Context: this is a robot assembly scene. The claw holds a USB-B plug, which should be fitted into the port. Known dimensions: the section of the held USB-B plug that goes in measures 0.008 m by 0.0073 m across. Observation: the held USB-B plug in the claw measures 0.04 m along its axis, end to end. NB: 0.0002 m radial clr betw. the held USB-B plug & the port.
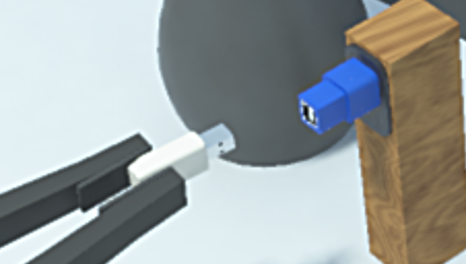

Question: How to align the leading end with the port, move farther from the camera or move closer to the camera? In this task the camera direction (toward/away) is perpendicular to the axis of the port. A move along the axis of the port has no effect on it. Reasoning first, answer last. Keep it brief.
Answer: Leading end at (229, 136), port at (309, 114)
Gap along the axis ≈ 28.2 mm
Pushed straight in, it lands at (289, 101)
Its miss has a component of 10.7 px farther from the camera
Scale that way ≈ 1.1 px/mm
Offset = 10.7 / 1.1 = 9.7 mm
So: Closer

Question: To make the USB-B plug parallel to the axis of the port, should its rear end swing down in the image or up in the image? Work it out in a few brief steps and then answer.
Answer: Leading end at (229, 136)
30 mm back along its center line: (159, 171)
If it were straight, that would be at (162, 174)
The difference has a component of 4.8 px up in the image
At about 2.74 px/mm, that's 4.8 / 2.74 = 1.8 mm
Its rear end leans asin(1.8 / 30) = 3° that way, so its leading end points down in the image
So: Down

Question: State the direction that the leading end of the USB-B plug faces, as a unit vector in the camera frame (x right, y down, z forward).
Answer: [0.85, -0.42, 0.33]

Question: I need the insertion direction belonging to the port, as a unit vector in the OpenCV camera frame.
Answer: [0.80, -0.47, 0.38]

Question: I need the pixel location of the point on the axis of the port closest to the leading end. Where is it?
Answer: (248, 150)

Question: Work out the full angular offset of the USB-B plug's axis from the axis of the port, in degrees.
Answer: 5°
